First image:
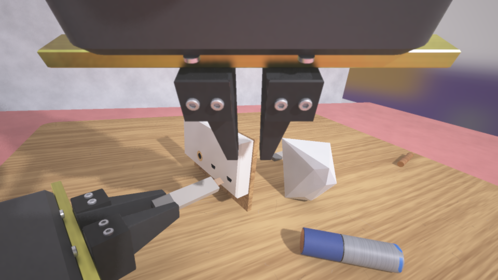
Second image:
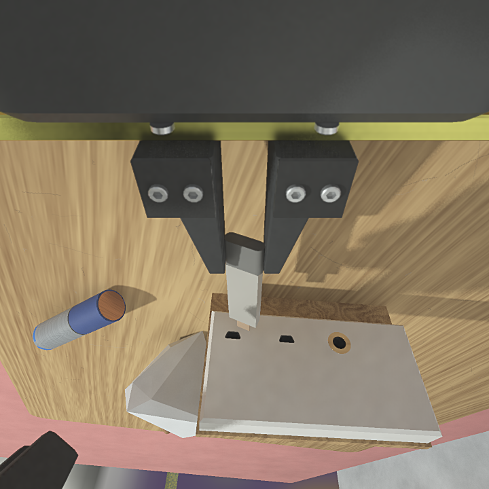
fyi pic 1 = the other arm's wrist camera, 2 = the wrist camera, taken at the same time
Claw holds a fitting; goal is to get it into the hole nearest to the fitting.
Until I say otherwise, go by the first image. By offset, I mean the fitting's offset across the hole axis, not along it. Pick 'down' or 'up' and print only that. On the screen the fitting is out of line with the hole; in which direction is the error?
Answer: up
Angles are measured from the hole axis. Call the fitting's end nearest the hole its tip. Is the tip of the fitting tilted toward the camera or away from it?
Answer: away
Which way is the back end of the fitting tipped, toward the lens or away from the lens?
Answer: Toward the lens
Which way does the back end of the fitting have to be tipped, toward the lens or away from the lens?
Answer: Away from the lens
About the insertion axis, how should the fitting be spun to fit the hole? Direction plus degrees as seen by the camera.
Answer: CCW 23°
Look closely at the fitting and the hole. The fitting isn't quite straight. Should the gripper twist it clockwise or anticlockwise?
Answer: anticlockwise
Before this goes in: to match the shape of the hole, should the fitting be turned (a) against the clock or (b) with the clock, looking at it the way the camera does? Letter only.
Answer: a
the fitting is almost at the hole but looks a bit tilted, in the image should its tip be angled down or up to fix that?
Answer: its tip should be angled down.
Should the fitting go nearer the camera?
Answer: Yes
